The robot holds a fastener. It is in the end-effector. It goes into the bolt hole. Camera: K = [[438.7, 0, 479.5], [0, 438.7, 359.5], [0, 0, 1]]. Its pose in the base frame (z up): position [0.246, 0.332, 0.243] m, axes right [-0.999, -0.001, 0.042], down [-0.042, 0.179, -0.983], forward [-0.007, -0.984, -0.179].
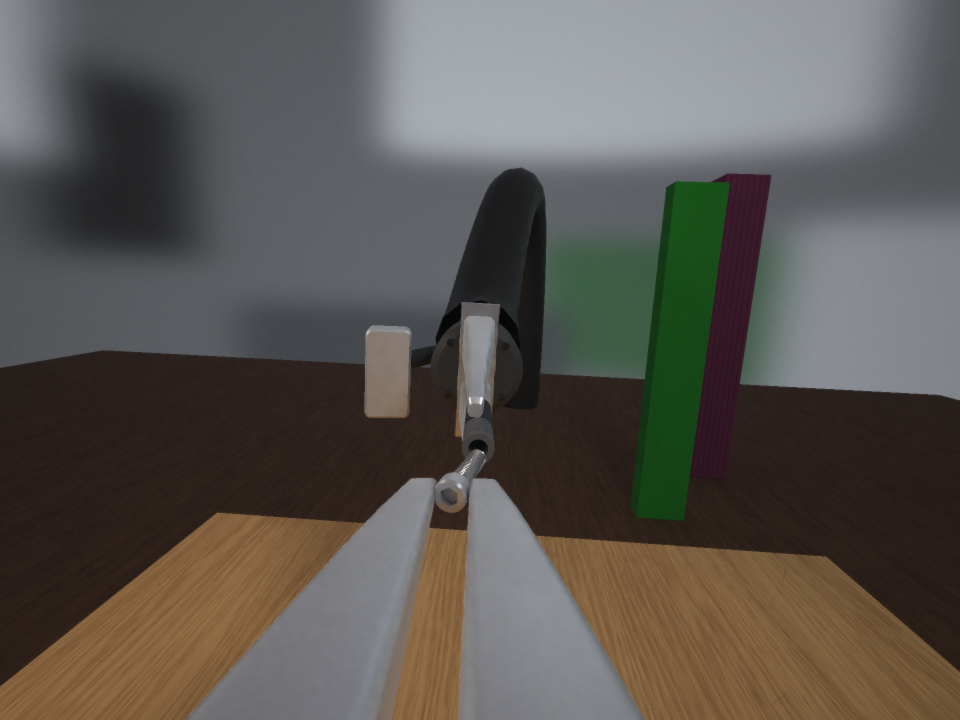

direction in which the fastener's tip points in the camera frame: [0.26, -0.15, 0.96]
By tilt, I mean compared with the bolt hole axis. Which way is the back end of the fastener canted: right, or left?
It's canted left.
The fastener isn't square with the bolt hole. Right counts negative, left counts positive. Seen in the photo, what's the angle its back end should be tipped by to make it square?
-15°
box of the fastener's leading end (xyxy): [469, 449, 486, 466]
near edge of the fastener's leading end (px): (477, 449)
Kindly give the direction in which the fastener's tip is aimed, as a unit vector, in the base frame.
[-0.26, -0.97, -0.02]
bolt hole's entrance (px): (478, 448)
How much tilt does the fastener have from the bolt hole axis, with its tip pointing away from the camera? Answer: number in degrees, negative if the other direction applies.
1
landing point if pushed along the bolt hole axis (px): (477, 448)
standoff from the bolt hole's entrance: 8 mm
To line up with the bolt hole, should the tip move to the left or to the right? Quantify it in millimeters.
0 mm
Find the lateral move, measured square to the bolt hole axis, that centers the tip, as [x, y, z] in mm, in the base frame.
[-0.2, 0.0, -0.1]
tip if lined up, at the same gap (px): (478, 458)
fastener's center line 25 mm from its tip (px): (453, 491)
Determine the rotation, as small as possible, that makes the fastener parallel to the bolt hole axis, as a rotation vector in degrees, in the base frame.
[-1, 0, 15]
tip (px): (477, 457)
